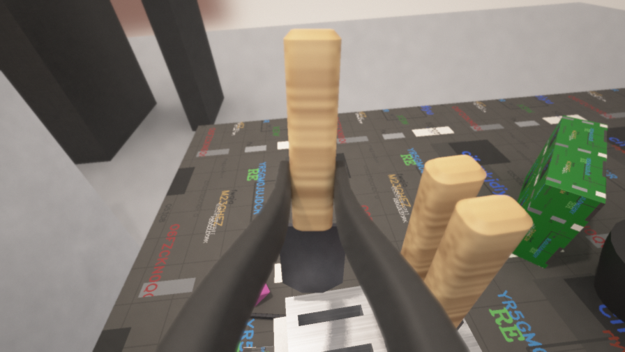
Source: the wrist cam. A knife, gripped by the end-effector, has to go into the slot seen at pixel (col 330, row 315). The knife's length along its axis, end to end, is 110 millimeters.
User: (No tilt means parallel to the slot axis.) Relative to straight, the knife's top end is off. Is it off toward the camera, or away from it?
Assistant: away

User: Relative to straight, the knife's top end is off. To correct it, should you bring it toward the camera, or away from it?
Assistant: toward

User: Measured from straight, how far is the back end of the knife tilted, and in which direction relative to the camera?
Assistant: 9°, away from the camera

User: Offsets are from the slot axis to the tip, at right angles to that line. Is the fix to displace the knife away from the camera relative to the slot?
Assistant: No

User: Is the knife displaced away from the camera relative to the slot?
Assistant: Yes

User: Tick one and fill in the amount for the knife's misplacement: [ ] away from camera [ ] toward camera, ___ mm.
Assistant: Away from camera, 7.9 mm

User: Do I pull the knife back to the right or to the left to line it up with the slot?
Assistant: right

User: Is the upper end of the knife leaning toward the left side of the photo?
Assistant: No

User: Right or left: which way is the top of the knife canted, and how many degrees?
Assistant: Right, 3 degrees

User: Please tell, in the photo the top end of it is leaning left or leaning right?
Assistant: right

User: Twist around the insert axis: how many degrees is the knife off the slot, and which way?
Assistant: 8°, clockwise
